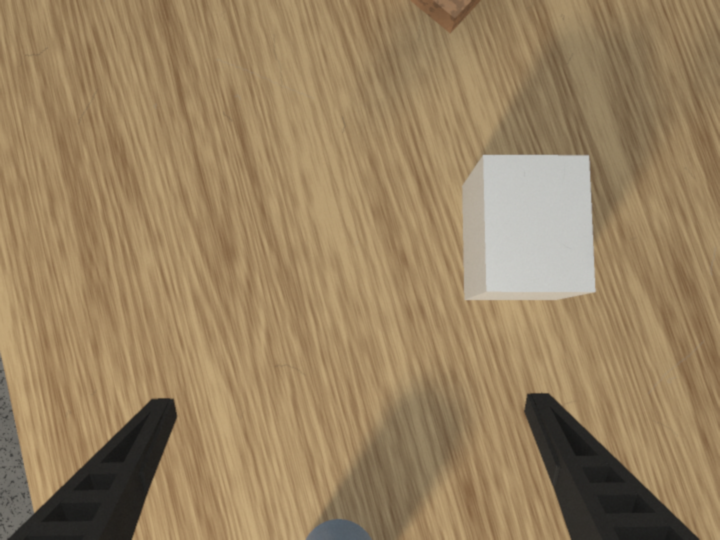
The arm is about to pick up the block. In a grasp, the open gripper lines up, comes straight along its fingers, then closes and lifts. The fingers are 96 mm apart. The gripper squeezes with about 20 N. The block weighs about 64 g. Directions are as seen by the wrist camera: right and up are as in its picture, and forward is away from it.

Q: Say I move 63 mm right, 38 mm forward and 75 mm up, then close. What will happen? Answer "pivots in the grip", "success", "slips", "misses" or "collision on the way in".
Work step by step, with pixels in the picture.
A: Open fingertips: (397, 162) and (678, 158)
Their height above the table: 44 mm
Way in: clear.
Between the pads: nothing. They close 2 mm short of it.
Answer: misses

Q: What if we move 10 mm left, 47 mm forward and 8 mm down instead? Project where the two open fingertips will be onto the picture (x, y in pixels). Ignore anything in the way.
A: (189, 397) and (458, 393)

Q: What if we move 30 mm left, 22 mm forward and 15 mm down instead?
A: (104, 438) and (410, 434)
